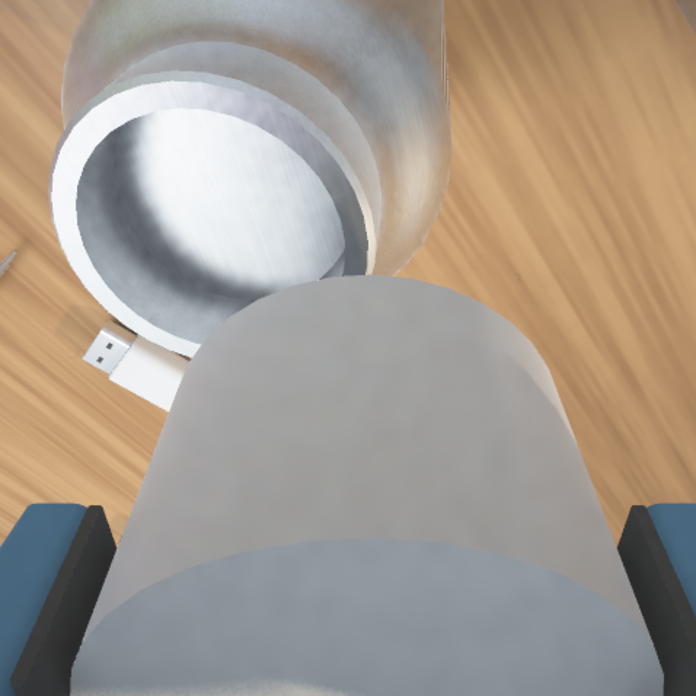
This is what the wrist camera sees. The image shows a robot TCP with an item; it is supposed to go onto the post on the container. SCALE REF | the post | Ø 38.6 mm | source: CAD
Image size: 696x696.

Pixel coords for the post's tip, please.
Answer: [211, 244]
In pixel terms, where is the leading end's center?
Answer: [367, 440]
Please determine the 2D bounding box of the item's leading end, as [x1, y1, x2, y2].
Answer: [175, 273, 559, 559]
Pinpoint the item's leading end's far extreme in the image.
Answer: [320, 555]
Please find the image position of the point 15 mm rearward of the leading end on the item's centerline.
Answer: [367, 553]
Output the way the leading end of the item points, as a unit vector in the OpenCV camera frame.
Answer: [0.00, -0.58, 0.82]
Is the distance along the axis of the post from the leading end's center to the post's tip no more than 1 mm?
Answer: No
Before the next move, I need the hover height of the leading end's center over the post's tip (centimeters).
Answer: 1.57
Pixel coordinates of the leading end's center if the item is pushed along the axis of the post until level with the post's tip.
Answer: [376, 351]
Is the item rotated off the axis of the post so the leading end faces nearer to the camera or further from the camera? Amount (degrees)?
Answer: 5° further
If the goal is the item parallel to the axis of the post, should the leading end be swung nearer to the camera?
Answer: Yes
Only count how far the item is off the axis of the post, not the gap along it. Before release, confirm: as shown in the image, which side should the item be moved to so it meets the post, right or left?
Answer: Left
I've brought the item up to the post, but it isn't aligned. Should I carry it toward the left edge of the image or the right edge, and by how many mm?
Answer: The left edge, 23.1 mm
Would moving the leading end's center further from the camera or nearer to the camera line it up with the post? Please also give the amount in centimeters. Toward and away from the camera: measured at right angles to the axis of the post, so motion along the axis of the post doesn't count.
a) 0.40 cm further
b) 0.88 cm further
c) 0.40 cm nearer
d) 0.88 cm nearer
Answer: d
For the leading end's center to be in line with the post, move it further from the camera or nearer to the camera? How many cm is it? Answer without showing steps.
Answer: 0.88 cm nearer
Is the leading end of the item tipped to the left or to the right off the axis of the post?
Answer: Left
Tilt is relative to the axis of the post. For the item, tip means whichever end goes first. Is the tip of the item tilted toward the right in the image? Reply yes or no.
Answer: no
